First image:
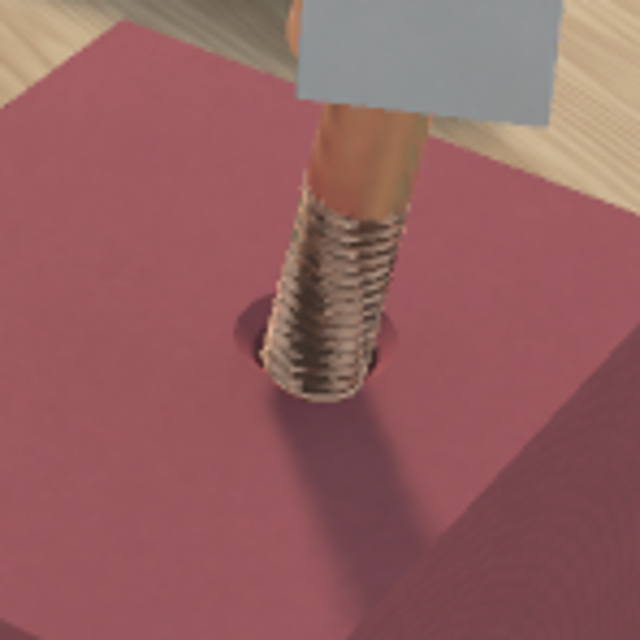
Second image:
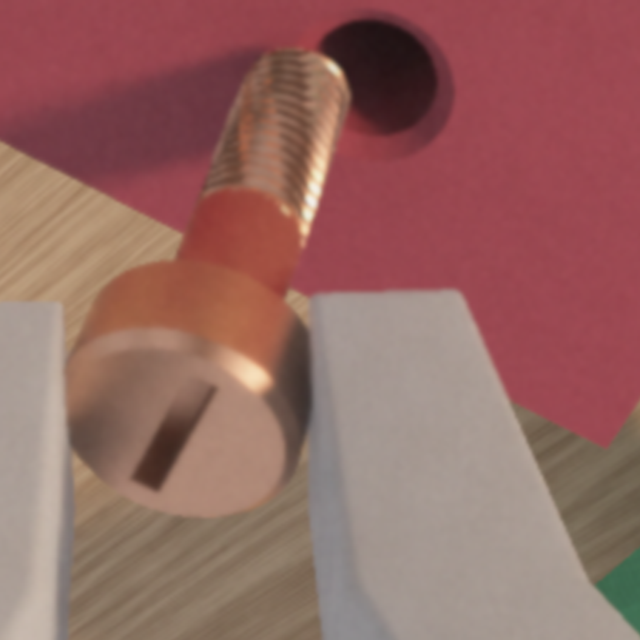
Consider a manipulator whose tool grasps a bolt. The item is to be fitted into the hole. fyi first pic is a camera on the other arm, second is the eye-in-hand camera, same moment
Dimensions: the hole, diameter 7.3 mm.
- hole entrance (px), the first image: [316, 336]
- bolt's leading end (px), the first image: [312, 370]
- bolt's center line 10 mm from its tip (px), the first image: [347, 231]
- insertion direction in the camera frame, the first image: [0.00, 0.86, 0.50]
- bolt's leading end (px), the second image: [298, 88]
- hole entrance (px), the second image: [369, 86]
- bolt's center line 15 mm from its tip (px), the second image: [237, 257]
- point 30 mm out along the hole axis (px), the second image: [254, 394]
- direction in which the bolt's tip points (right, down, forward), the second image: [0.25, -0.54, 0.81]
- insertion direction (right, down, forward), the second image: [0.25, -0.41, 0.88]
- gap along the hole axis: 0.5 mm
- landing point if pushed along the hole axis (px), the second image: [300, 84]
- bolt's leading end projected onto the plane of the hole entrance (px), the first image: [311, 378]
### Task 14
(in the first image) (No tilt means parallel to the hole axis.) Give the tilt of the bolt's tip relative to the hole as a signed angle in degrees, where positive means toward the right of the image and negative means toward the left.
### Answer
-8°
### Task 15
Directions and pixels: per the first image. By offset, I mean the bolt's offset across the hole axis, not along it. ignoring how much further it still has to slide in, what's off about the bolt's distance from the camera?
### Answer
it's too close
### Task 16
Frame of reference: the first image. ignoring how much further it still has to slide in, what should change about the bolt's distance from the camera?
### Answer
make it farther
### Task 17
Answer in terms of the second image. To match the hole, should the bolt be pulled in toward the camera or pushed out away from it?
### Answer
Pulled in
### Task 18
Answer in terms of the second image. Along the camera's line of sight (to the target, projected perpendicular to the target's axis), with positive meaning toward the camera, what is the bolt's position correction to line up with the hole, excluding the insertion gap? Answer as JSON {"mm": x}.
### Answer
{"mm": 1.5}
